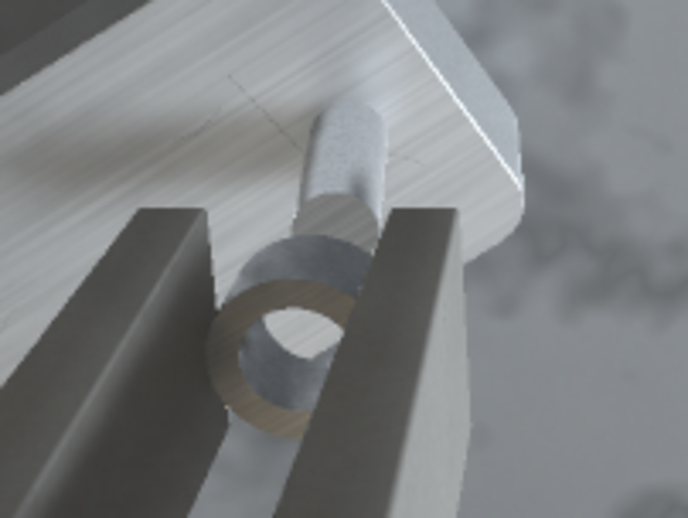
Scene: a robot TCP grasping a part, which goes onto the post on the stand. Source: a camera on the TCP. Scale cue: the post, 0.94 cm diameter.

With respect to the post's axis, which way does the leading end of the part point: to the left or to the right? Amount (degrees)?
right, 8°
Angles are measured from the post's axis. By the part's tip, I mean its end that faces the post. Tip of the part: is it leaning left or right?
Right.
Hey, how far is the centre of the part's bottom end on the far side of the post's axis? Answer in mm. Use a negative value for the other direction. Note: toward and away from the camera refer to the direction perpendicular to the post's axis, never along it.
-5.0
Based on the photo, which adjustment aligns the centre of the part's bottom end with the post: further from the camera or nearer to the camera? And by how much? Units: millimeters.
further, 5.0 mm
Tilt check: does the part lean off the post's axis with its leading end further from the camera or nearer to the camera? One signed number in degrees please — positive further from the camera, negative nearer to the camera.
-2
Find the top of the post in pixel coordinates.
[335, 231]
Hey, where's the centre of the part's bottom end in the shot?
[318, 311]
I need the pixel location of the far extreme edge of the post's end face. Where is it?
[329, 269]
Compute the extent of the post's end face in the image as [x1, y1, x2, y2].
[291, 192, 379, 269]
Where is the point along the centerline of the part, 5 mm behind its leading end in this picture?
[306, 339]
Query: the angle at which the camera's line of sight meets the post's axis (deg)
27°
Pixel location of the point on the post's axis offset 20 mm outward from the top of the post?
[321, 324]
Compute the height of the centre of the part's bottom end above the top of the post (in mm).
26.4 mm
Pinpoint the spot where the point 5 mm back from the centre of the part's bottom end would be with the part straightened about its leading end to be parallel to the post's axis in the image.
[313, 339]
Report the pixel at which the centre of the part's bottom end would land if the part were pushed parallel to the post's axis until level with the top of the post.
[336, 189]
